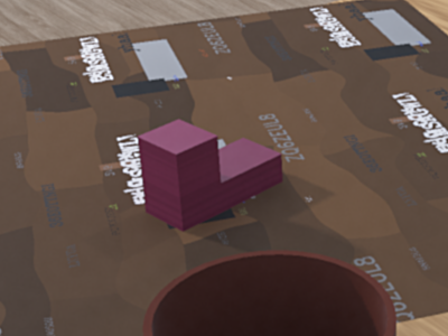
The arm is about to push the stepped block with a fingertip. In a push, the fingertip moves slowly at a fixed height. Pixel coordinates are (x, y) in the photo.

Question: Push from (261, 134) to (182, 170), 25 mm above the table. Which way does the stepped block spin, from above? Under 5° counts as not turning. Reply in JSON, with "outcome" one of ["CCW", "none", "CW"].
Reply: {"outcome": "none"}
